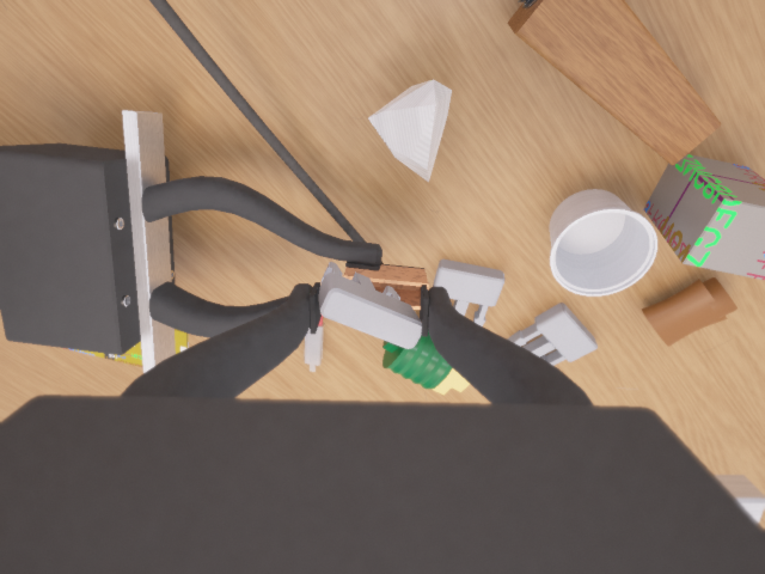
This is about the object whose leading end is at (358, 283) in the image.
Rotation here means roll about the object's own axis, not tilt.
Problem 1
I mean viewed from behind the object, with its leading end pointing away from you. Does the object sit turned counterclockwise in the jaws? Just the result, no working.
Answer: no
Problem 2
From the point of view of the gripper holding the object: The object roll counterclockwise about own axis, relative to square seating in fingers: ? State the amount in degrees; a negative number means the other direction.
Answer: -26
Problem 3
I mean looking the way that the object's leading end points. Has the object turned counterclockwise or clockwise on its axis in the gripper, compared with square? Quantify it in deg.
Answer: 26° clockwise
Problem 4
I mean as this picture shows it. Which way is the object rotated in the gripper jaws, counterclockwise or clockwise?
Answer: clockwise
